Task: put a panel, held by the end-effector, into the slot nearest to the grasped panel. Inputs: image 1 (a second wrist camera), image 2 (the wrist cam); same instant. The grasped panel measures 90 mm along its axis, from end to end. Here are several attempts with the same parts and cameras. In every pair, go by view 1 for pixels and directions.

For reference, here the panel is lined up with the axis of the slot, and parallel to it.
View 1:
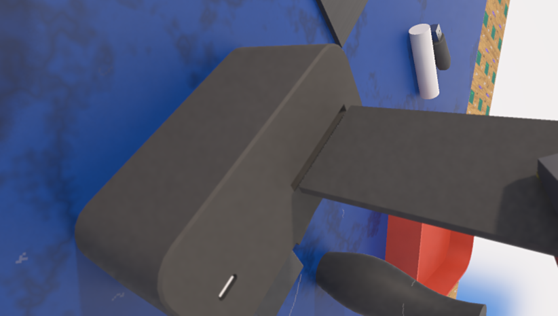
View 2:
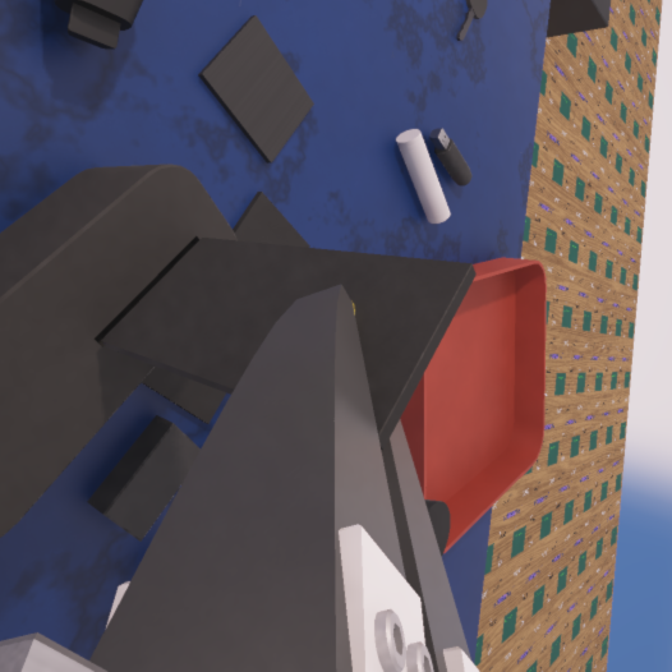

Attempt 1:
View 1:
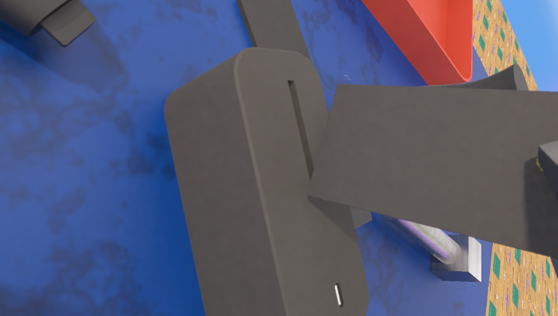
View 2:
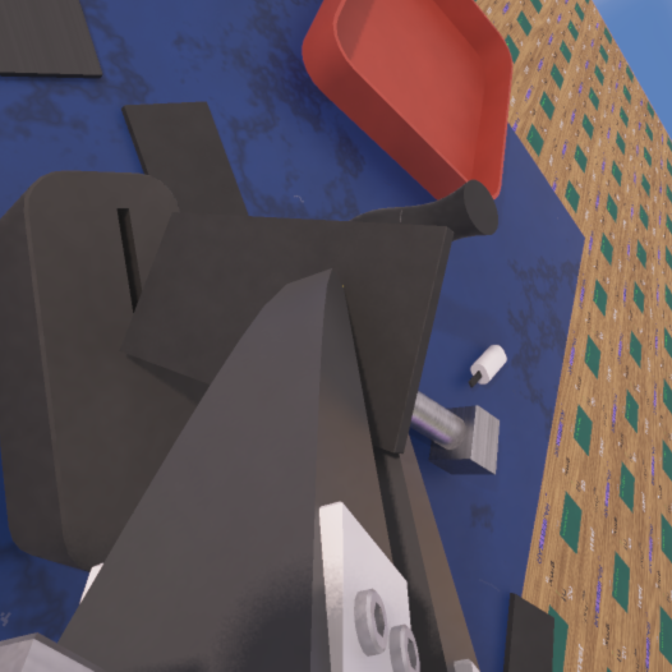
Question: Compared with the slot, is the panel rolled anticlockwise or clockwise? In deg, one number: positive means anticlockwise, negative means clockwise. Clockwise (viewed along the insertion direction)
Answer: -22.5
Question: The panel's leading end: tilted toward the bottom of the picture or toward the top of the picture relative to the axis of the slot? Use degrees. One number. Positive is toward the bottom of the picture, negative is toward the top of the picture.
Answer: -20.0
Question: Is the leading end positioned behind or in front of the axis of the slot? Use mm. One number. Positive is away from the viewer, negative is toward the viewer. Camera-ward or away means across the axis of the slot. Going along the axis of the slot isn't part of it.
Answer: 1
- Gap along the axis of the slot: 8 mm
